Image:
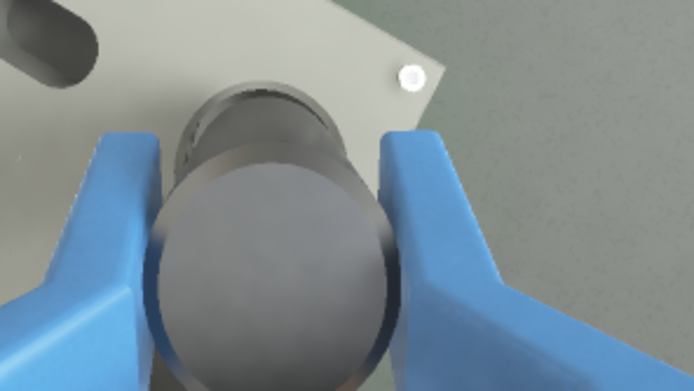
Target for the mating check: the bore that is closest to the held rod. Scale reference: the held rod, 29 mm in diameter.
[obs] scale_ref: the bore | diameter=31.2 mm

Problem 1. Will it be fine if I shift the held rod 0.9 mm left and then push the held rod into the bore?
Yes. It's already straight, so go ahead.
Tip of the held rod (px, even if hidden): (266, 174)
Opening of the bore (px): (261, 170)
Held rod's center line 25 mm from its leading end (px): (267, 199)
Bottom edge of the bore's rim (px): (261, 254)
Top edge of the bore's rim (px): (261, 89)
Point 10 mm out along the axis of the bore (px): (261, 178)
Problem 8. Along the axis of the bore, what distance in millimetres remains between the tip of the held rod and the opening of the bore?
Can't tell exactly from nearly end-on: roughly 0 to 17 mm. A side view would settle it.
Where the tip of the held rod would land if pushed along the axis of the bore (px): (266, 168)
